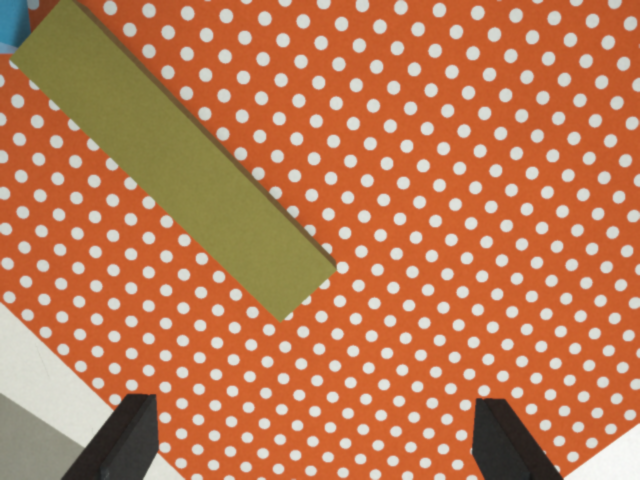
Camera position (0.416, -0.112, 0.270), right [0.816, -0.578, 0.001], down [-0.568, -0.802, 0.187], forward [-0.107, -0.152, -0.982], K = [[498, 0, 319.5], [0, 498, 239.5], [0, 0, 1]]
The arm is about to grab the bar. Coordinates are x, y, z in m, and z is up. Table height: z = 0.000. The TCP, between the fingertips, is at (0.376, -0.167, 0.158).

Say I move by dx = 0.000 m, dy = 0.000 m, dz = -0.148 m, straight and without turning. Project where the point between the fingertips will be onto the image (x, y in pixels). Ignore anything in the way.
(317, 273)

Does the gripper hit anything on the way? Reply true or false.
true
